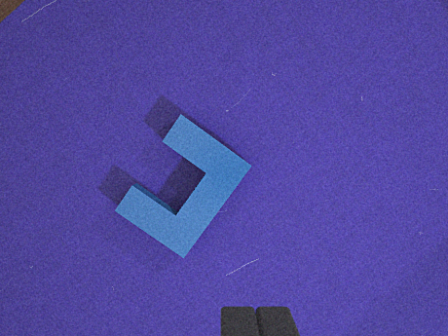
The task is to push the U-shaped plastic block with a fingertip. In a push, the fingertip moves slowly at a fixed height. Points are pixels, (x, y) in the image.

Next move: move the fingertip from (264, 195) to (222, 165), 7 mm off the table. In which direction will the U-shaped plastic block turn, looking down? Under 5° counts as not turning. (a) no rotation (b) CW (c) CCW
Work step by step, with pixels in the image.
In the image, it goes mostly left.
The center of mass is at (188, 190).
The push's line passes above the center of mass.
Pushing left, above the center of mass, turns it counterclockwise.
Answer: c
